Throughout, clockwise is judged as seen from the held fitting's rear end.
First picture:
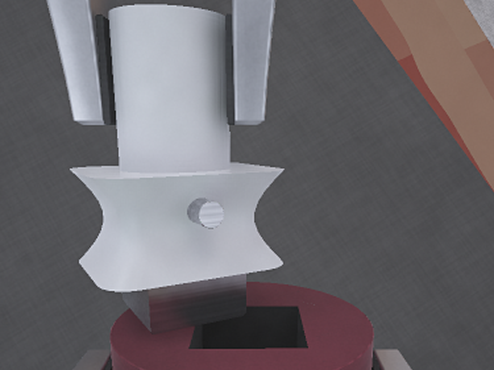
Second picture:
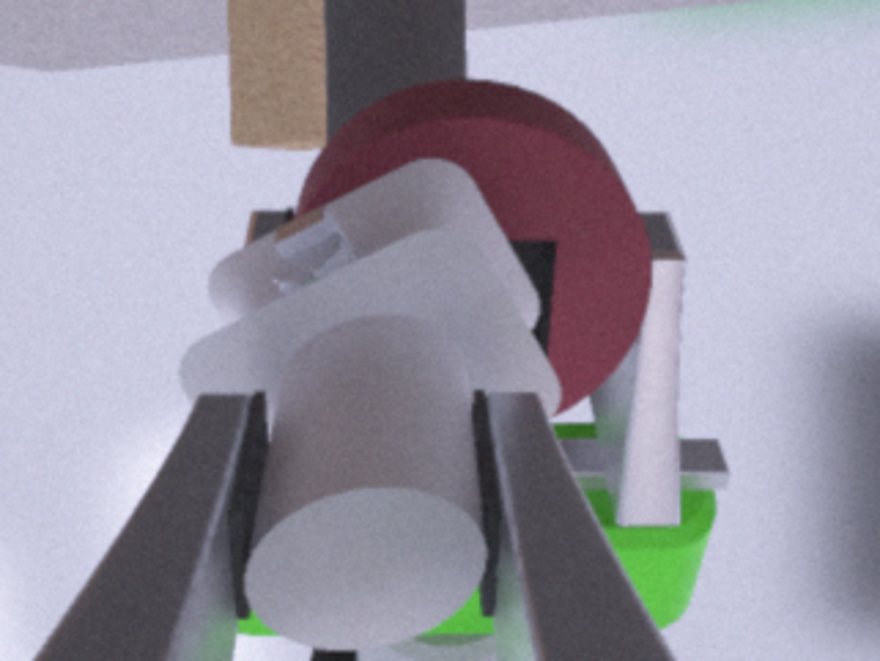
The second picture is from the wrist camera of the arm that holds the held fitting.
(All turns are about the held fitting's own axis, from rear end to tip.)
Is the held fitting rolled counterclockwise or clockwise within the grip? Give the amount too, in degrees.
29 degrees counterclockwise
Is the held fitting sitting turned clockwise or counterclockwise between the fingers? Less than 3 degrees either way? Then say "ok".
Counterclockwise
